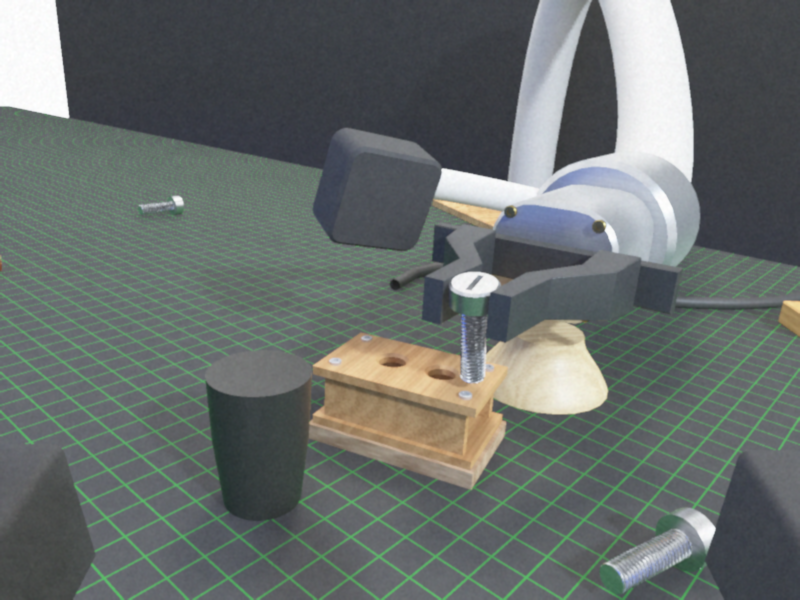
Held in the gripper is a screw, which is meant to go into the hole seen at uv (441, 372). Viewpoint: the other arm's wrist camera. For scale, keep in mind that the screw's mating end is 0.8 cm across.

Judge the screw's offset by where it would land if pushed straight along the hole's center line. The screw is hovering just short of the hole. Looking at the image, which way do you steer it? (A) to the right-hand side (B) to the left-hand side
B

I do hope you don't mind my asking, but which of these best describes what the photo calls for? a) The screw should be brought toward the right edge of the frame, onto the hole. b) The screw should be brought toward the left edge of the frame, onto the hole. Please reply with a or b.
b

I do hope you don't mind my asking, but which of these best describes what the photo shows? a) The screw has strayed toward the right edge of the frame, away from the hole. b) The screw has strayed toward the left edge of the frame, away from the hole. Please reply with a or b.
a

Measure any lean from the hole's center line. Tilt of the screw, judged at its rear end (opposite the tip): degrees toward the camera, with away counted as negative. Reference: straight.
10°

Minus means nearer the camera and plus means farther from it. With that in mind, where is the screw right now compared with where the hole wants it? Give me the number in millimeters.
-9.5 mm

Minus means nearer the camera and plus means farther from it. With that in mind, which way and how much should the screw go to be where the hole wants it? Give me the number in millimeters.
+9.5 mm

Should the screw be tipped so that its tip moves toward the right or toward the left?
Its tip should move toward the left.

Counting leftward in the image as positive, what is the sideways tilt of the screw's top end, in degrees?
4°

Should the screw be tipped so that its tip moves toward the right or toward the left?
Its tip should move toward the left.
